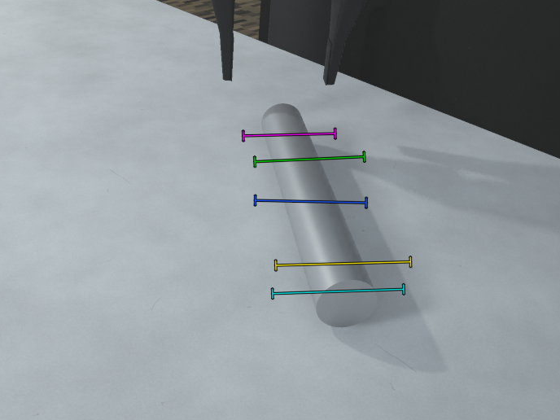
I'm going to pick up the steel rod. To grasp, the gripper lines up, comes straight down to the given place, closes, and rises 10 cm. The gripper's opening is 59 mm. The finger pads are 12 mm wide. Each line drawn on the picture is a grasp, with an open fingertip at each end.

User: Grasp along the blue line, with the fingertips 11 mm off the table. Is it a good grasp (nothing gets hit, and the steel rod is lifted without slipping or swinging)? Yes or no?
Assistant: Yes
